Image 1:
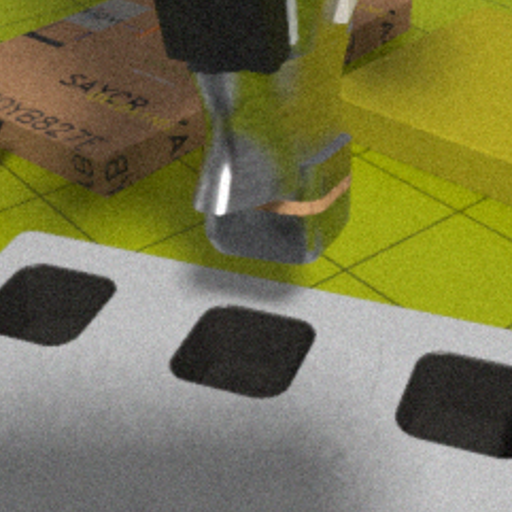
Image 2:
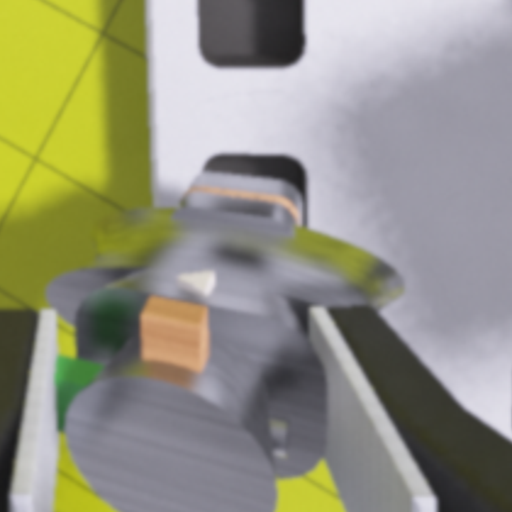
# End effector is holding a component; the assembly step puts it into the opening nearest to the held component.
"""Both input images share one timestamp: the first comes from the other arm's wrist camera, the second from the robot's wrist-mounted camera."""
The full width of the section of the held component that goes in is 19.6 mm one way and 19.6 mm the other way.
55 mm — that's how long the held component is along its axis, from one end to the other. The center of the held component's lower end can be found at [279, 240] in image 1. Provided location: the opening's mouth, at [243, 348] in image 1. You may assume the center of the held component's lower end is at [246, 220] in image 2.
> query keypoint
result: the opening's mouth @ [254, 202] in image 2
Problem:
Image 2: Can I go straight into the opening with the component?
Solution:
Not yet. Swing the component's rear end 12° right, pivoting on its leading end. Shift the component 1.9 mm right and 6.5 mm away from the camera. Then guide it straight in.
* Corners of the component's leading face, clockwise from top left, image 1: [209, 251], [251, 217], [344, 229], [309, 267]
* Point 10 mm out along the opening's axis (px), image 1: [240, 303]
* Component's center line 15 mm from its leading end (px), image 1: [278, 151]
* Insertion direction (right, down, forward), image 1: [0.02, 0.81, 0.59]
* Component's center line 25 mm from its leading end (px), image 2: [219, 299]
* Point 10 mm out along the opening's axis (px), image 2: [257, 223]
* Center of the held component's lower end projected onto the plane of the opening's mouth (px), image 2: [240, 174]
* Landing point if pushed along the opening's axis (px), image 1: [282, 347]
